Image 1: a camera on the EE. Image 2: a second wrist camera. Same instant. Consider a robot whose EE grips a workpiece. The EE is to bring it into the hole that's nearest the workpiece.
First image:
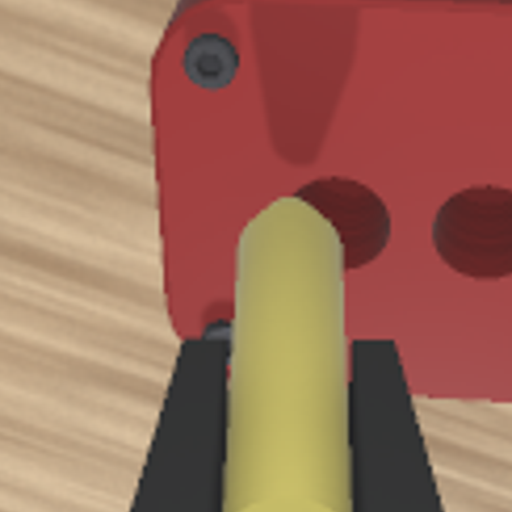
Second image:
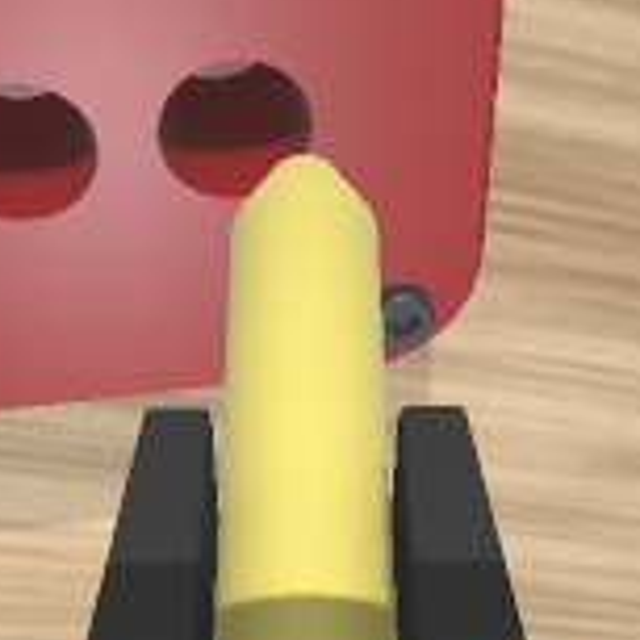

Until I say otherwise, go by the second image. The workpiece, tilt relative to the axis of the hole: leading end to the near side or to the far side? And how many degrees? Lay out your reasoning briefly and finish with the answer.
If it were straight, the workpiece would be seen about 37° from end-on
It's seen about 36° from end-on
Its rear end leans 37 - 36 = 1° to the near side, so its leading end points to the far side
So: 1 deg to the far side
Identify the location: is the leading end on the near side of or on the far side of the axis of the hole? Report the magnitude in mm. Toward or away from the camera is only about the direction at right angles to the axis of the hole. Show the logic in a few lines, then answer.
The second image: leading end at [304, 185], hole at [235, 131]
The first image: leading end at [290, 218], hole at [337, 224]
Let g be the gap along the axis, d the offset away from the second image's camera, and s the offset to the right in the second image
s ≈ 3.4 mm
In the second image it looks 3.6 mm out along the axis: 0.56 g + 0.83 d - 0.03 s = 3.6
In the first image it looks 0.3 mm out along the axis: 0.52 g - 0.82 d + 0.25 s = 0.3
Solving: g = 2.9 mm, d = 2.5 mm
So: 2.5 mm to the far side
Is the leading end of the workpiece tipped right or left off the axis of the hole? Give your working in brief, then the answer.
Leading end at [304, 185]
30 mm back along its center line: [305, 573]
If it were straight, that would be at [384, 571]
The difference has a component of 78.7 px left
At about 21.08 px/mm, that's 78.7 / 21.08 = 3.7 mm
Its rear end leans asin(3.7 / 30) = 7° that way, so its leading end points right
So: Right
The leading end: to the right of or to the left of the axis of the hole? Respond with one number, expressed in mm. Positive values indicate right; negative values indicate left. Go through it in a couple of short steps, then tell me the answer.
Leading end at [304, 185], hole at [235, 131]
Gap along the axis ≈ 2.9 mm
Pushed straight in, it lands at [297, 155]
Its miss has a component of 56.7 px right
Scale that way ≈ 16.9 px/mm
Offset = 56.7 / 16.9 = 3.4 mm
So: 3.4
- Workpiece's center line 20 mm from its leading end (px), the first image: [288, 361]
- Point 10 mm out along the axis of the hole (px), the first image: [323, 288]
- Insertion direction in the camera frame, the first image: [0.12, -0.61, 0.78]
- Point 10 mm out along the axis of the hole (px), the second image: [254, 239]
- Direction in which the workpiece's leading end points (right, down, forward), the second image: [0.01, -0.81, 0.59]
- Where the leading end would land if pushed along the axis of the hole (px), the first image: [294, 201]
